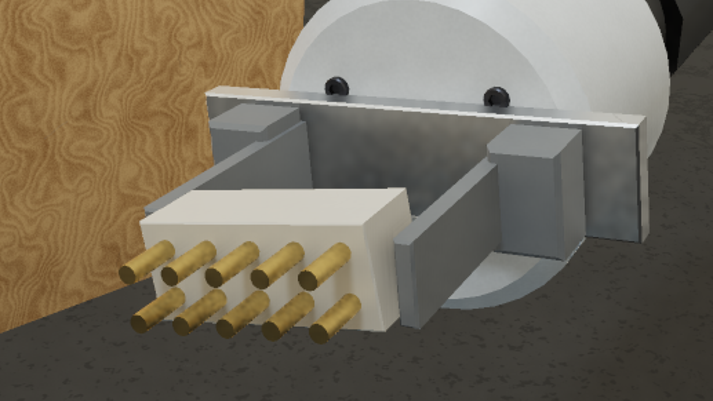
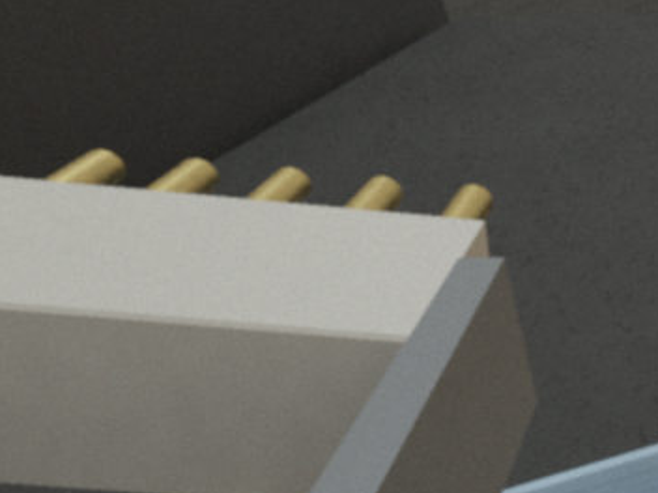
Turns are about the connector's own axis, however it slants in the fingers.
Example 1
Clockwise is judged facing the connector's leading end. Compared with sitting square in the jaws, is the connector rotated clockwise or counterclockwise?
counterclockwise
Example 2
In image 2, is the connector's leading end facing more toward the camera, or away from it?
away
